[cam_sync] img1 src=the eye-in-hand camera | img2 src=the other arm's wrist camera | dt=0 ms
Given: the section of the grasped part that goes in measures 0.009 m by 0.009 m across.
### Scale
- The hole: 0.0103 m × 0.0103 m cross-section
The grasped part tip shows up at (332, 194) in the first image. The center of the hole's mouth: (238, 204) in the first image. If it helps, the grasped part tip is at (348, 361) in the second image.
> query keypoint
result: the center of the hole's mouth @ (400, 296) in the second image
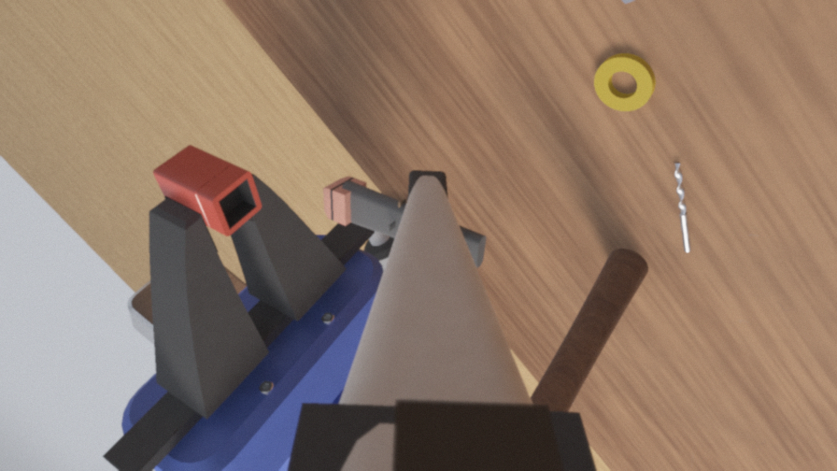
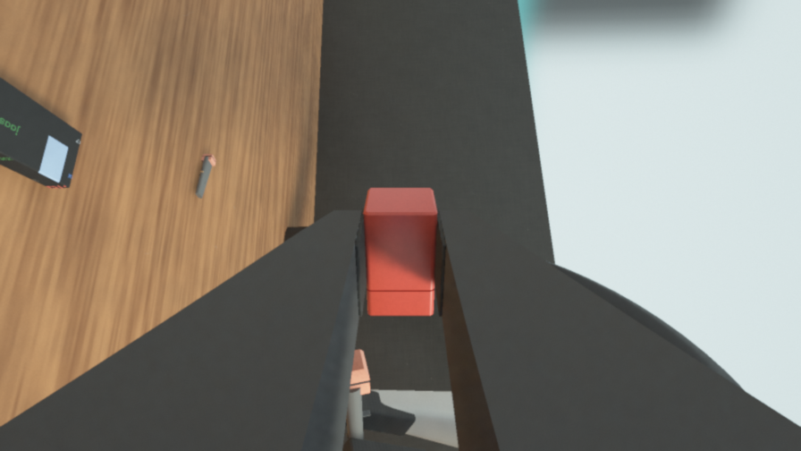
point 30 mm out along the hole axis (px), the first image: (322, 245)
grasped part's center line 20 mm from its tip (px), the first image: (393, 218)
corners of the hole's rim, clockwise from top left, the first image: (219, 201), (246, 179), (256, 206), (230, 228)
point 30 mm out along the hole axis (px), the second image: (400, 391)
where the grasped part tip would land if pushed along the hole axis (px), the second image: (343, 287)
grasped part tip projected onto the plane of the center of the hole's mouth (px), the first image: (269, 166)
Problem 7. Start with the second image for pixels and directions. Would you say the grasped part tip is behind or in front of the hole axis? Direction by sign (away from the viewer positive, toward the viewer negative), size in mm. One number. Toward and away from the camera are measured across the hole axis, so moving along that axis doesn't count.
5
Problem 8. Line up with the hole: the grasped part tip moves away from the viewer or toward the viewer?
toward
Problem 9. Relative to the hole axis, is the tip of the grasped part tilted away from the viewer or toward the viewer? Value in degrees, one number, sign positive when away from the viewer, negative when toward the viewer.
-3.8
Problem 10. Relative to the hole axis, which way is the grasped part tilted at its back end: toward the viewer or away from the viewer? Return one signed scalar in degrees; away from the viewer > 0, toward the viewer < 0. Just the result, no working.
3.8
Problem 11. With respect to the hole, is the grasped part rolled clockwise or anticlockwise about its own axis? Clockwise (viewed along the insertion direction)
clockwise
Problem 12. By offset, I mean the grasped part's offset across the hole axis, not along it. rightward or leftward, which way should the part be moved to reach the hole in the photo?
rightward
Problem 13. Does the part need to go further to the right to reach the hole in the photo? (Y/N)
Y
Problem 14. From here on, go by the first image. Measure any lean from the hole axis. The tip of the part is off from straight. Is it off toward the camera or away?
away
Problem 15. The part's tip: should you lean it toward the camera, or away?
toward
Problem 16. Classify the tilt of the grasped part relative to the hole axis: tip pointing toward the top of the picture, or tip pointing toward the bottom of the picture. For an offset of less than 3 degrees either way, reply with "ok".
ok
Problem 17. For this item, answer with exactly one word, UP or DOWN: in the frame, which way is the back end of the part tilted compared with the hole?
UP
